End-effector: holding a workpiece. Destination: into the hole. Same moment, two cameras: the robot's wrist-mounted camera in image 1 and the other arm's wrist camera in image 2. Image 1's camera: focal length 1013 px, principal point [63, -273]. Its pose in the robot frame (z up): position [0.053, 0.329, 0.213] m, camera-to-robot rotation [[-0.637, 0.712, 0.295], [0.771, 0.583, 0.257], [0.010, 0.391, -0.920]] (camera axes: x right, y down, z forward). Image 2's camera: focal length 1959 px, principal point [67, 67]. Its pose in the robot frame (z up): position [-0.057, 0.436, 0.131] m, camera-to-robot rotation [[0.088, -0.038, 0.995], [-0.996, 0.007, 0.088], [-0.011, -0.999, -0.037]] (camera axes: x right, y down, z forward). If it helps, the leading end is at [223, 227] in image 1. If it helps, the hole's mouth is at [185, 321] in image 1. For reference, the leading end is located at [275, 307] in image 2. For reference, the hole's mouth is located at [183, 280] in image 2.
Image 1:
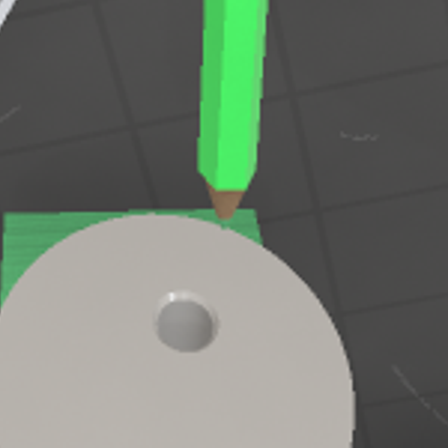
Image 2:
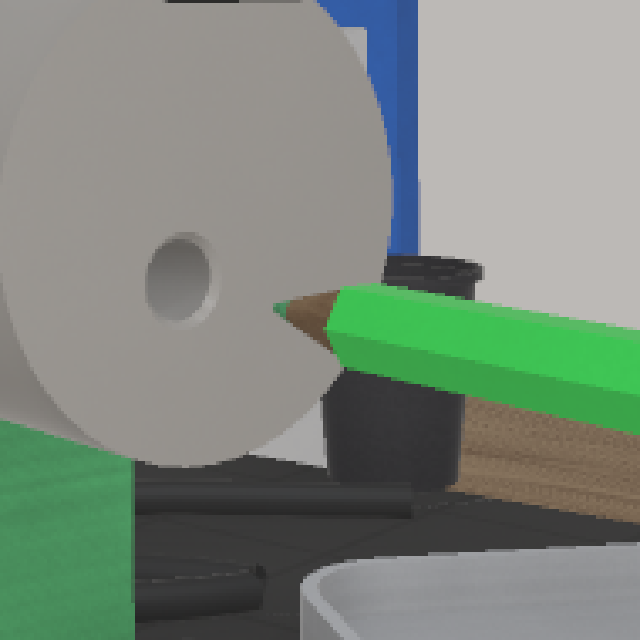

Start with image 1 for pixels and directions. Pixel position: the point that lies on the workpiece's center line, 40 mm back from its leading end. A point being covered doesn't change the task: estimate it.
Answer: [235, 15]
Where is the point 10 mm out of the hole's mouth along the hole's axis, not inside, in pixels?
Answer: [187, 277]
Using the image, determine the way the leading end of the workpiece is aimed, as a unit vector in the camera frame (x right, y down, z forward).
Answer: [0.02, 0.92, 0.38]
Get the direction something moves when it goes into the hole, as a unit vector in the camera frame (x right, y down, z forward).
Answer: [0.02, 0.92, 0.39]
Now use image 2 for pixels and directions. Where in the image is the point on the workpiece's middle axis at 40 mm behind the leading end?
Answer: [598, 373]
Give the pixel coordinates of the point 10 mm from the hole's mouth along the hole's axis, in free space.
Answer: [243, 291]
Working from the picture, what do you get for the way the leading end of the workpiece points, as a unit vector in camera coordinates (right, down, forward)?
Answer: [-0.58, -0.04, 0.81]
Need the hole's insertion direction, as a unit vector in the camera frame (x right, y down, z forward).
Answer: [-0.58, -0.02, 0.81]
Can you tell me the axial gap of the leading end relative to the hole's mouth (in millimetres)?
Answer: 21.0 mm
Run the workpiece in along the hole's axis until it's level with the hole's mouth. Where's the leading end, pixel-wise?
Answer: [145, 283]
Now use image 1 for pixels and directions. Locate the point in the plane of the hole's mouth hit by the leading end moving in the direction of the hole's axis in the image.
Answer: [217, 321]
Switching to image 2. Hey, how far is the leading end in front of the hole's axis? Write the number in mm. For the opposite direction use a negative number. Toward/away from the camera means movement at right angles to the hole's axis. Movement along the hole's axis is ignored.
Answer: 5.2
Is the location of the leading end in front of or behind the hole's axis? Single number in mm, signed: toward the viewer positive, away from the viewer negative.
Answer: 5.2
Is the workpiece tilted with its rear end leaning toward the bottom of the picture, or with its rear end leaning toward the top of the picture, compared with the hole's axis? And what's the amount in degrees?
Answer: Down, 1 degree
